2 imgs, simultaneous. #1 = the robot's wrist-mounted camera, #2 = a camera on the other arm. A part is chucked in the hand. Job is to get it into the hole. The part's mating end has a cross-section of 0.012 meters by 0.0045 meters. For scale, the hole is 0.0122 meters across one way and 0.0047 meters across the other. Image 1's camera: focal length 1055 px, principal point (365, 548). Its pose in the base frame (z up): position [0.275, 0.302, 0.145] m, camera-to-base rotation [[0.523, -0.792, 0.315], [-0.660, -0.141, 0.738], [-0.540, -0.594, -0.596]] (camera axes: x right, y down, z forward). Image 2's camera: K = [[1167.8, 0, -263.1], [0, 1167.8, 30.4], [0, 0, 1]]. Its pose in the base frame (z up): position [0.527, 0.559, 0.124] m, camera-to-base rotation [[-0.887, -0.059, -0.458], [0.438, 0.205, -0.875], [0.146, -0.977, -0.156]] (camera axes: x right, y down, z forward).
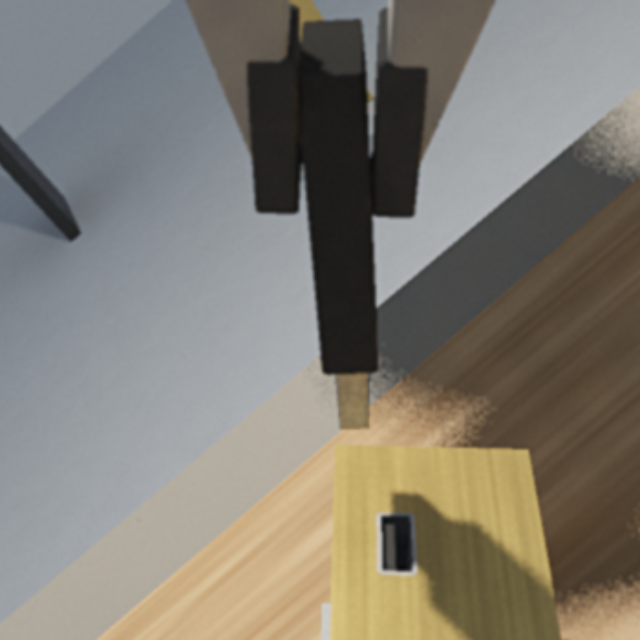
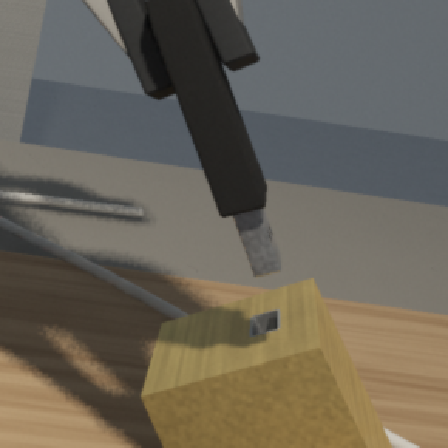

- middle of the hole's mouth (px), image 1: (396, 543)
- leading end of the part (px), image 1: (354, 405)
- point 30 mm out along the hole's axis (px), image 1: (409, 380)
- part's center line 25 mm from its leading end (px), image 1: (345, 259)
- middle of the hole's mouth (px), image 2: (265, 322)
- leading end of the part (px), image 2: (268, 266)
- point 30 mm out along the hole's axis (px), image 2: (198, 180)
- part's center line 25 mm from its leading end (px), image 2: (220, 135)
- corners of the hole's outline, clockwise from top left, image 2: (253, 316), (277, 309), (277, 329), (252, 336)
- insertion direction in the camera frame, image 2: [0.39, 0.91, -0.10]
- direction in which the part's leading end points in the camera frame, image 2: [0.32, 0.95, -0.08]
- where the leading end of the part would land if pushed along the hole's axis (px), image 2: (302, 338)
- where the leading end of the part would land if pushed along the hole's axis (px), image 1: (352, 474)

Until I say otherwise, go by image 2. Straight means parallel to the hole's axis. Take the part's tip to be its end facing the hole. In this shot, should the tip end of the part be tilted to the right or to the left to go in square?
It should be tilted to the right.

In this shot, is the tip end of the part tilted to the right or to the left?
It's tilted to the left.

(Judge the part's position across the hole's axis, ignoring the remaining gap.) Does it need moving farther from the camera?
Yes.

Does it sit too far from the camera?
No.

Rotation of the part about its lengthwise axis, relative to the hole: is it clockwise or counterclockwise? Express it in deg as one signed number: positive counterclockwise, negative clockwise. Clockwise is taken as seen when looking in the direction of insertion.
0.0

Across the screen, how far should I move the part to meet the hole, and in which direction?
4.8 mm to the left

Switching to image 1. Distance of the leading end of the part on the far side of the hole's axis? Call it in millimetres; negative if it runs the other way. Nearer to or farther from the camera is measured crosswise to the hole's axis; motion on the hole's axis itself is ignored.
15.2

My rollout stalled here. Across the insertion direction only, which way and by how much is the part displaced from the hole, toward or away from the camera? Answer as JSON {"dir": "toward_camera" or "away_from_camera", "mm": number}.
{"dir": "away_from_camera", "mm": 15.2}
